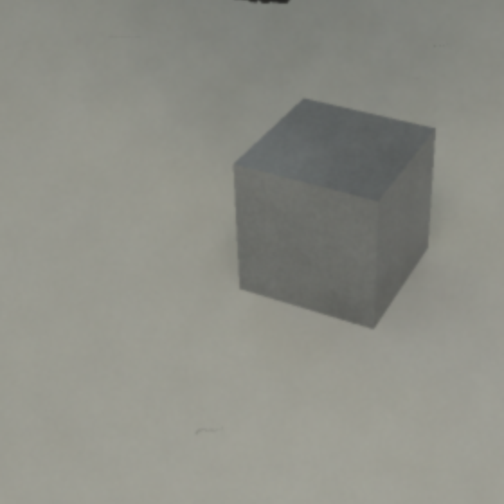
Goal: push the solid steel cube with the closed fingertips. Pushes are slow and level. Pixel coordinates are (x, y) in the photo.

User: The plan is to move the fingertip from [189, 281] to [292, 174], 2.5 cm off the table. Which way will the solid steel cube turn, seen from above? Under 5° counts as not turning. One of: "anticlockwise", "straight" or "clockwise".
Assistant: clockwise
